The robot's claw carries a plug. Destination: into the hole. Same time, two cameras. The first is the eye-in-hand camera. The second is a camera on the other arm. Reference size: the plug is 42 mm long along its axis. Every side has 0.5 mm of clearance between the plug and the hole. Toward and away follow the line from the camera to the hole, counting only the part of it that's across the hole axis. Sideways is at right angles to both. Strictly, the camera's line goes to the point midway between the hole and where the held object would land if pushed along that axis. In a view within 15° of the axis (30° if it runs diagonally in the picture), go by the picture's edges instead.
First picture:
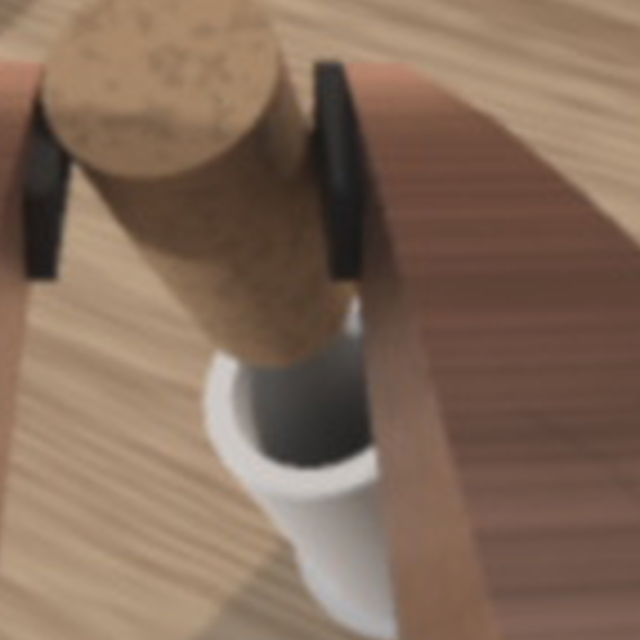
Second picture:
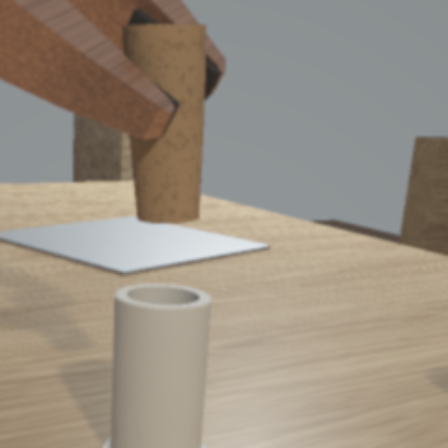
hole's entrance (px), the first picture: (318, 386)
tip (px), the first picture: (275, 294)
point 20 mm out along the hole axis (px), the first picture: (262, 300)
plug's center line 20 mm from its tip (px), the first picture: (225, 198)
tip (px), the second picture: (168, 217)
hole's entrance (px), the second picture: (163, 295)
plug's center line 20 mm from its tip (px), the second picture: (166, 129)
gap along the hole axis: 19 mm
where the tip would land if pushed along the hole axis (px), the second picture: (164, 296)
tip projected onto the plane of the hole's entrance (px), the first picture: (328, 377)

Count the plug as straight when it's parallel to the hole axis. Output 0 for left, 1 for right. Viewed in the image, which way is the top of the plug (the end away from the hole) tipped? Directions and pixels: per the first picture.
1

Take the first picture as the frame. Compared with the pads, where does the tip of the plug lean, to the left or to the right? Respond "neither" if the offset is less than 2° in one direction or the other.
right

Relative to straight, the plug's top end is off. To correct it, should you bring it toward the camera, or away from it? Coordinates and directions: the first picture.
away

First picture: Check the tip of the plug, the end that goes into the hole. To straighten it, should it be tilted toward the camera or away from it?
Toward the camera
